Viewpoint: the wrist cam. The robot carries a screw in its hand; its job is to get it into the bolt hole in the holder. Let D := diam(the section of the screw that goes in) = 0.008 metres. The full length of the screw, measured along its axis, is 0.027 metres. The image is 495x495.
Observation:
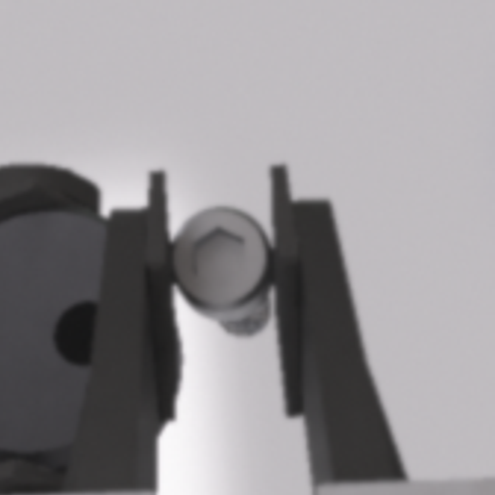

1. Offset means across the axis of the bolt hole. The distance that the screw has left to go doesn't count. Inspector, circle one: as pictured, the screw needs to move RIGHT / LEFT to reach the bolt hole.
Left
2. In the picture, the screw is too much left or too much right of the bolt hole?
Too much right
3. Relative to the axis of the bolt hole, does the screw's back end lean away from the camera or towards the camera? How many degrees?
towards, 6°
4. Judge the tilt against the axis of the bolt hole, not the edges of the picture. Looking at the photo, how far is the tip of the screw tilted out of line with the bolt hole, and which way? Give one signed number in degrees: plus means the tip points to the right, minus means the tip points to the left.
5°
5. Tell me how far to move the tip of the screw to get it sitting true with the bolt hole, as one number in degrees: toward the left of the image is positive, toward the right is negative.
5°
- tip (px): x=243, y=308
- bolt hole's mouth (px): x=85, y=333
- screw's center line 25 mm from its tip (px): x=221, y=261
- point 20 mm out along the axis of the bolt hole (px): x=59, y=277
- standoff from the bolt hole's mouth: 1 mm
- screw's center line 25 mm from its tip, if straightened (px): x=231, y=233
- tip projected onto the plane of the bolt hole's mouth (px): x=244, y=310
